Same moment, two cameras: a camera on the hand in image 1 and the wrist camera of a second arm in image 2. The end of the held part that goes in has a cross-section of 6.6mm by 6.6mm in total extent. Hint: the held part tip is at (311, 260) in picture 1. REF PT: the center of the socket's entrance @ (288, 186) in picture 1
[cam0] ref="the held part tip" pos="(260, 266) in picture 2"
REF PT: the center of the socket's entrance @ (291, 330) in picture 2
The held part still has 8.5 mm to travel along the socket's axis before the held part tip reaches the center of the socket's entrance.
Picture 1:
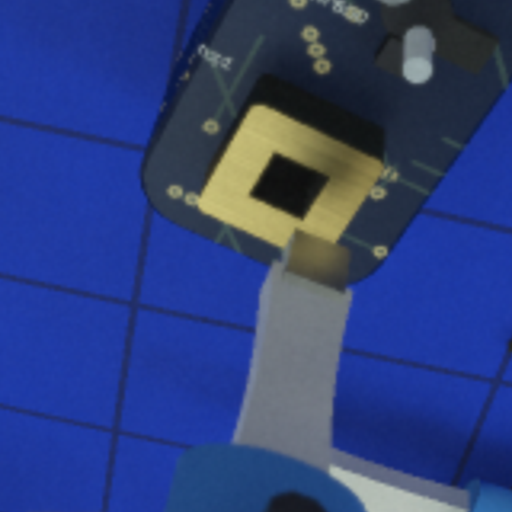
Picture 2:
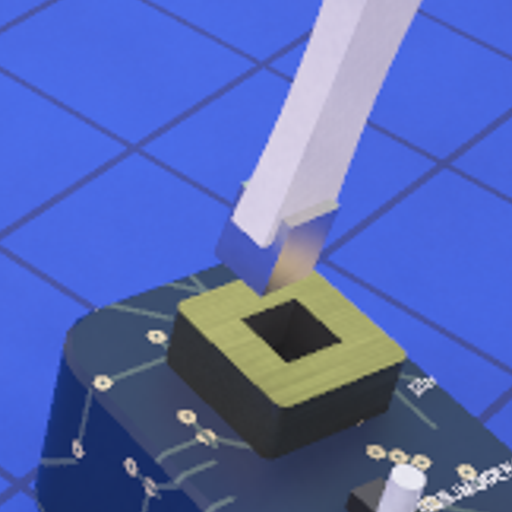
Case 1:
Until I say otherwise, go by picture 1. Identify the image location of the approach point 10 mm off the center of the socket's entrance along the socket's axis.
(279, 240)
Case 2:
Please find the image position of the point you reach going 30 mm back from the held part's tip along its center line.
(282, 437)
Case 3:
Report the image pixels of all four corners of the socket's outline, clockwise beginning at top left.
(274, 150), (330, 177), (302, 221), (247, 195)
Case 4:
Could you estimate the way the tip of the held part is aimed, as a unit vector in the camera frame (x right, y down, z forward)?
[0.04, -0.55, 0.83]
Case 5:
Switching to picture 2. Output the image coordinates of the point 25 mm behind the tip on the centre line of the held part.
(349, 56)
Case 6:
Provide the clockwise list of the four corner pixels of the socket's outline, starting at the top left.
(240, 319), (295, 297), (343, 341), (287, 363)
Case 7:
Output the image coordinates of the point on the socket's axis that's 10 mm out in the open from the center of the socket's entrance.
(314, 250)
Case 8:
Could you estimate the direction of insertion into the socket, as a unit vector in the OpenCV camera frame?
[-0.07, 0.75, 0.65]
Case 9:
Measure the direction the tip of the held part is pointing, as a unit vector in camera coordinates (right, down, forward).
[-0.15, 0.71, 0.69]
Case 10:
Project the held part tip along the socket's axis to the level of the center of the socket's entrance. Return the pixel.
(242, 333)
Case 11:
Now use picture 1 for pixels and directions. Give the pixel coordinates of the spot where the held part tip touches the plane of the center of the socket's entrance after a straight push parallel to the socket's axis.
(318, 214)
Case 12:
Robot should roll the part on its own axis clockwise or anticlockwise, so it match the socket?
clockwise
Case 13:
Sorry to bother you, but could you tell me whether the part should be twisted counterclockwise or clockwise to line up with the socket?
Clockwise
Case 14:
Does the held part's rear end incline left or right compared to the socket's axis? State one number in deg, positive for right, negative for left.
-1
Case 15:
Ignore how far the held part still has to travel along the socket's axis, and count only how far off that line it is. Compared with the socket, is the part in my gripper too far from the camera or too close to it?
It's too far from the camera.
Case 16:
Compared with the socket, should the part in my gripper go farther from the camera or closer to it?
It should go closer to the camera.
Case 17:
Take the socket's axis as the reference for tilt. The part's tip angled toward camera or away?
away
